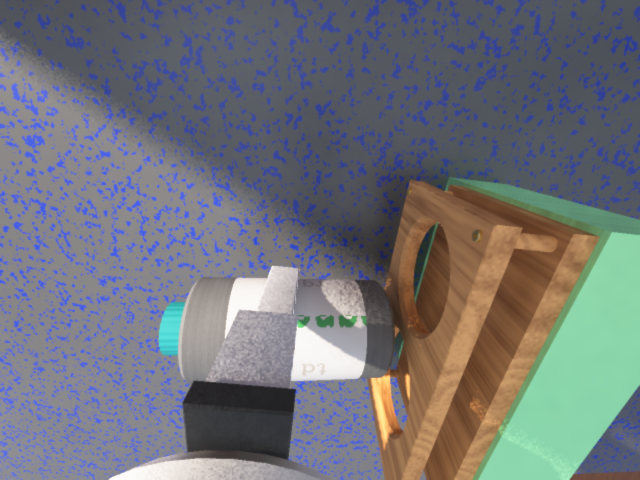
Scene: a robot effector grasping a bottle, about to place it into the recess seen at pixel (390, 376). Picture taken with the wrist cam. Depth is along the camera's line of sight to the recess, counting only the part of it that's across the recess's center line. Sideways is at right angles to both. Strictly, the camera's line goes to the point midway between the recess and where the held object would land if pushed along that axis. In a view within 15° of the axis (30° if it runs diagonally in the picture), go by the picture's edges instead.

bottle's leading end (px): [377, 326]
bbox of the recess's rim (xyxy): [377, 326, 407, 434]
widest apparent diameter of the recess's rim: 107 px
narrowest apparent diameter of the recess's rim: 30 px
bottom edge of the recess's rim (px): [390, 432]
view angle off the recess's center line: 73 degrees
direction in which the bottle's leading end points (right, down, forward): [0.99, 0.04, 0.14]
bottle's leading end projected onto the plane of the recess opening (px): [394, 328]
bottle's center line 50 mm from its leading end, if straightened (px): [287, 317]
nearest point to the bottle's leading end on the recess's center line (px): [372, 374]
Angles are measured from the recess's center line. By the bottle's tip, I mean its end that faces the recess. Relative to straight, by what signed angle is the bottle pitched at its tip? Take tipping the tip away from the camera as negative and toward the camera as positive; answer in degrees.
-5°
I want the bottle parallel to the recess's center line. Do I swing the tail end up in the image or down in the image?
up
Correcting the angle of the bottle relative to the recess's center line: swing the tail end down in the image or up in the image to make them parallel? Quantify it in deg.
up, 6 degrees
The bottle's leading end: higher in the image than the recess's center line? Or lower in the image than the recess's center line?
higher
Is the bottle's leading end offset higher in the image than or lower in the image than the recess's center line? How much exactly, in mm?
higher, 24.7 mm
